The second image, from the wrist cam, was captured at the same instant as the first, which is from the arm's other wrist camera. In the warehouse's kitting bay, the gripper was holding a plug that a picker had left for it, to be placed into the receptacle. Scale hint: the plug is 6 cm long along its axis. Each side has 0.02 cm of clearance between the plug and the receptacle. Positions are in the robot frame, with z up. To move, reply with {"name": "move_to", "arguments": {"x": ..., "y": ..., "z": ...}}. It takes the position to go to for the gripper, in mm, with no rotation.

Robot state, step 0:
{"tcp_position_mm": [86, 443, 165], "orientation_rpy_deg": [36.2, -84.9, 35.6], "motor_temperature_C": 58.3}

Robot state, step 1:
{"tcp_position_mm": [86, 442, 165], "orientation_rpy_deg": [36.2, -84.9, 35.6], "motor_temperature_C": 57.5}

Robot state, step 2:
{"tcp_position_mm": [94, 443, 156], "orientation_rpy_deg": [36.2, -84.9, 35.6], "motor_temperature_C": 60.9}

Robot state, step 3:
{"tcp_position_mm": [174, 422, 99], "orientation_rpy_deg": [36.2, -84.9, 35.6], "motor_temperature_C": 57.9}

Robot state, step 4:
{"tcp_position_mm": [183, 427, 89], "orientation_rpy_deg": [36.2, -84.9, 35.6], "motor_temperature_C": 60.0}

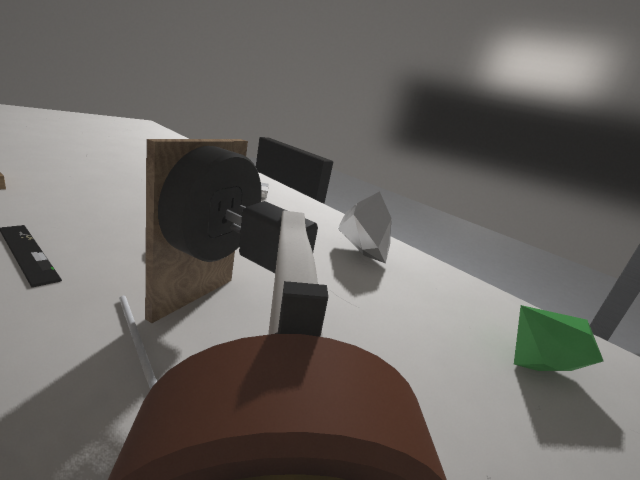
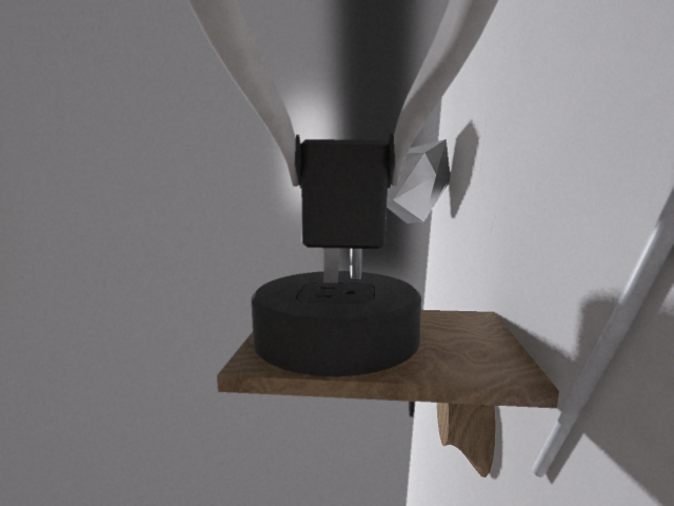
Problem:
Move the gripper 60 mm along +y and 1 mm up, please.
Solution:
{"name": "move_to", "arguments": {"x": 183, "y": 487, "z": 90}}
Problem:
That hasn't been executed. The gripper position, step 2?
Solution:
[94, 443, 156]
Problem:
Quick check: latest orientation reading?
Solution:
[36.2, -84.9, 35.6]
